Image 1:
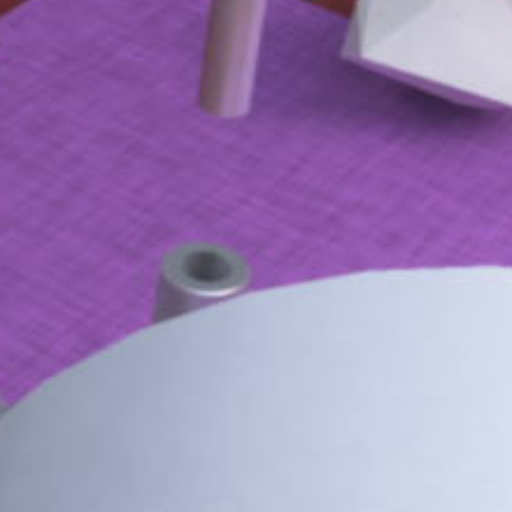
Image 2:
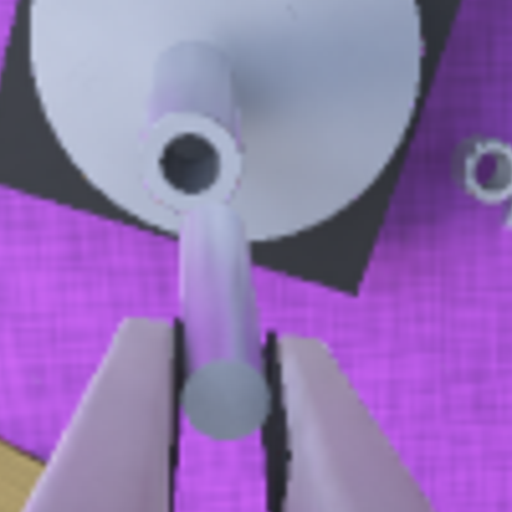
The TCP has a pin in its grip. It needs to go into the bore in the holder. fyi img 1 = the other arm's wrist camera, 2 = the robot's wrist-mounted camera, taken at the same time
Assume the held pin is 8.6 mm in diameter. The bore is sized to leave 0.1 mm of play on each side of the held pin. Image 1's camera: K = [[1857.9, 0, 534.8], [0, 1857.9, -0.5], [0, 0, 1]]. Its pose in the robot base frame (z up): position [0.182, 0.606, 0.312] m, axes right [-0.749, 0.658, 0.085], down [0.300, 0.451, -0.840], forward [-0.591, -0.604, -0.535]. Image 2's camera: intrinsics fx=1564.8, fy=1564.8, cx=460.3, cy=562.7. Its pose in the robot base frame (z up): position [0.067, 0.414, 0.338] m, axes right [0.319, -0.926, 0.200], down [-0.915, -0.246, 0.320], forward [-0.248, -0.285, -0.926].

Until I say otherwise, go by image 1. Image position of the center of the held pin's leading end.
(223, 104)
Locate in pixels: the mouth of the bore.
(205, 266)
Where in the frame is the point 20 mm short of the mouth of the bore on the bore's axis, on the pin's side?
(223, 167)
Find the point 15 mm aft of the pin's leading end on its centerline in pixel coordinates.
(235, 23)
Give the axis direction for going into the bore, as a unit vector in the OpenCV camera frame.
[-0.22, 0.88, 0.42]
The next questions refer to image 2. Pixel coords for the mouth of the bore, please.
(190, 164)
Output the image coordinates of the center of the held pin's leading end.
(213, 236)
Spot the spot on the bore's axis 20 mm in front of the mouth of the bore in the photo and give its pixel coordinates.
(189, 202)
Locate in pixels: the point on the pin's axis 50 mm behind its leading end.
(225, 381)
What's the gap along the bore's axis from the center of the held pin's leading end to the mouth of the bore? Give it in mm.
30 mm
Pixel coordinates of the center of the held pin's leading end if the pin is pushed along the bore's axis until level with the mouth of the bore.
(212, 175)
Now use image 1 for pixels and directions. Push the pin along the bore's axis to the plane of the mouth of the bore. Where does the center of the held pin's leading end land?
(197, 255)
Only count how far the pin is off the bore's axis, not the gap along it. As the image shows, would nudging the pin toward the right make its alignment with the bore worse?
No
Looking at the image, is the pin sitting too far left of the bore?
Yes
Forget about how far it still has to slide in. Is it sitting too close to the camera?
No
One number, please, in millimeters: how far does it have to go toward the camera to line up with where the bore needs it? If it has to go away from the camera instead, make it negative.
+3 mm
